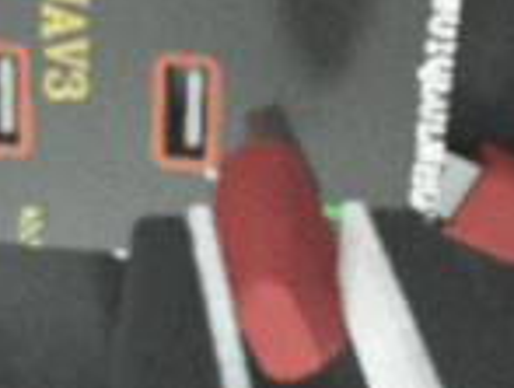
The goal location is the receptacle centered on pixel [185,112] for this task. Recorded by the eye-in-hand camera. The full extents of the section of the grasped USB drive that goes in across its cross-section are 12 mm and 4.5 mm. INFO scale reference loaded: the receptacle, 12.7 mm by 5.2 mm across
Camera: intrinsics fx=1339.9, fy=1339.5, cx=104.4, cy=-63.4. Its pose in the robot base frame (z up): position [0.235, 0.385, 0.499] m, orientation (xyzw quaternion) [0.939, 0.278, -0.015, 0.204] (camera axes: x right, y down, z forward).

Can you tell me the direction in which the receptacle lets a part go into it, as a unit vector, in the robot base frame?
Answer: [0.00, 0.00, -1.00]
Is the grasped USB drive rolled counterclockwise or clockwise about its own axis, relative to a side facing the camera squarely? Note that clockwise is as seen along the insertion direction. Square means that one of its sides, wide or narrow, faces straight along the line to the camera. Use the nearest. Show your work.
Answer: Across its tip, its midline runs from x=264, y=157 to x=301, y=144
Square to the camera, that would run from x=262, y=149 to x=302, y=152
So it's rolled about 25° counterclockwise
Final answer: counterclockwise
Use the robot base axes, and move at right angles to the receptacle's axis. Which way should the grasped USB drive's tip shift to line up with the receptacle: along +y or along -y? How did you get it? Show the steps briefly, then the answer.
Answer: Move right ≈ -11.5 mm, along [0.88, 0.47, 0.00]
Move farther from the camera ≈ 0.0 mm, along [0.47, -0.88, 0.00]
y: -11.5 × 0.47 + 0.0 × -0.88 = -5.4 mm
Final answer: -y
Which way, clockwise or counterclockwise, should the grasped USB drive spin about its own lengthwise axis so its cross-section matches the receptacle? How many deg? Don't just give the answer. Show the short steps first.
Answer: Across its tip, its midline runs from x=264, y=157 to x=301, y=144
Matched to the receptacle, that would run from x=262, y=149 to x=302, y=152
So it's rolled about 26° counterclockwise
Final answer: clockwise, 26°
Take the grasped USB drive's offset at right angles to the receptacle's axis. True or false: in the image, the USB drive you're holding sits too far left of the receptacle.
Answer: False
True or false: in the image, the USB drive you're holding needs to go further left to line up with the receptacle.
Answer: True
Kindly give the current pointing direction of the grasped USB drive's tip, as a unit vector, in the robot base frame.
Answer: [0.00, 0.00, -1.00]
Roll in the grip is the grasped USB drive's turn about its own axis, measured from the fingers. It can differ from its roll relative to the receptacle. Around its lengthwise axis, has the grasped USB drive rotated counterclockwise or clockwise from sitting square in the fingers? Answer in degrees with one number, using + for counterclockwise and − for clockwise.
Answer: 26
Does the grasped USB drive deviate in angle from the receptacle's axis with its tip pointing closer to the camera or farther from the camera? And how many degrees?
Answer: 0°
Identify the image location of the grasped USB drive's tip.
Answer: x=282, y=151
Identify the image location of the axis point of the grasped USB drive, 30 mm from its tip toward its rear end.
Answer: x=276, y=320
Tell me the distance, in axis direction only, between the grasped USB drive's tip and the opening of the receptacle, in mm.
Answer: 6.0 mm
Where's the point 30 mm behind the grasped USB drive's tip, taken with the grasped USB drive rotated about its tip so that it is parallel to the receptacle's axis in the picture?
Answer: x=276, y=320
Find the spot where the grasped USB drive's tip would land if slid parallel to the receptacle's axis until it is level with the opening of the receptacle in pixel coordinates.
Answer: x=283, y=124
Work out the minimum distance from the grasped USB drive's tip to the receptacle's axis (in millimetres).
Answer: 11.5 mm
